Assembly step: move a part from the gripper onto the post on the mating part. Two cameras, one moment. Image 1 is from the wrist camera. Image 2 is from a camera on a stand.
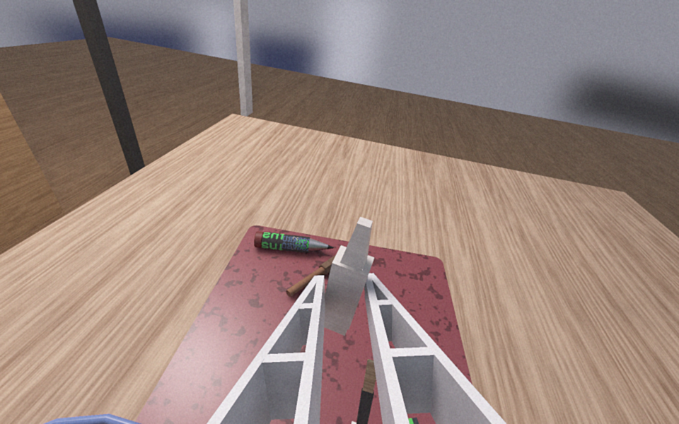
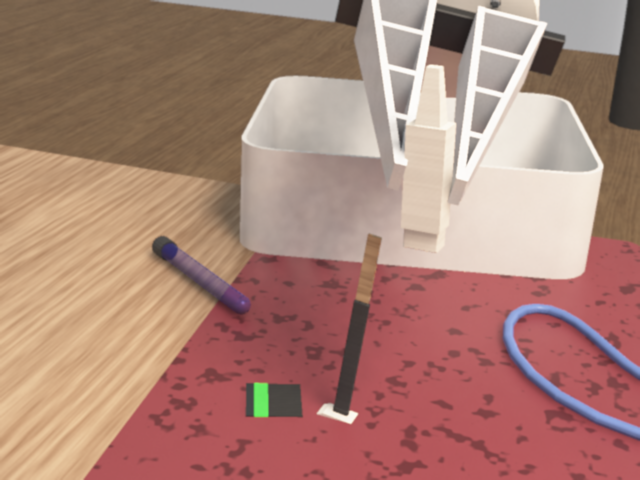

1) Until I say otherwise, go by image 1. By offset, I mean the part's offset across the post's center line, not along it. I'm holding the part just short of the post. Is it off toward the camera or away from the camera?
It's off away from the camera.

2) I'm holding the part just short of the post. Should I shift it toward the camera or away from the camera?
I should shift it toward the camera.

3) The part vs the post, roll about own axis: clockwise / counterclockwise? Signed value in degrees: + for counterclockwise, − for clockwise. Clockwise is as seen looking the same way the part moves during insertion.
-3

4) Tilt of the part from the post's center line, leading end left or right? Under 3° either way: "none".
Left

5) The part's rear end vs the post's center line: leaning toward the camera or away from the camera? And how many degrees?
Toward, 2°

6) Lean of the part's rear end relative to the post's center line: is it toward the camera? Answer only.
Yes

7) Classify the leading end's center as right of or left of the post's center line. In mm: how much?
Left, 21.4 mm

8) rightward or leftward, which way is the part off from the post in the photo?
leftward

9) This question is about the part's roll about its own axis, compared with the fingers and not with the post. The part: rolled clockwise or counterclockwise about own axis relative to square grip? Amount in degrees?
Clockwise, 20°
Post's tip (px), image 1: [373, 361]
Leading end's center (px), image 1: [335, 323]
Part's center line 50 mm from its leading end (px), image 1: [354, 258]
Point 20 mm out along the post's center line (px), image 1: [377, 338]
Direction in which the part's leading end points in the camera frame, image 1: [-0.17, 0.78, 0.61]
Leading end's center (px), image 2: [423, 246]
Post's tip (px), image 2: [375, 235]
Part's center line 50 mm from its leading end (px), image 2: [431, 121]
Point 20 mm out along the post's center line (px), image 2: [383, 191]
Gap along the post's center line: 6.9 mm
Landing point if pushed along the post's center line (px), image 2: [420, 261]
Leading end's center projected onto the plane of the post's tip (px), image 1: [334, 331]
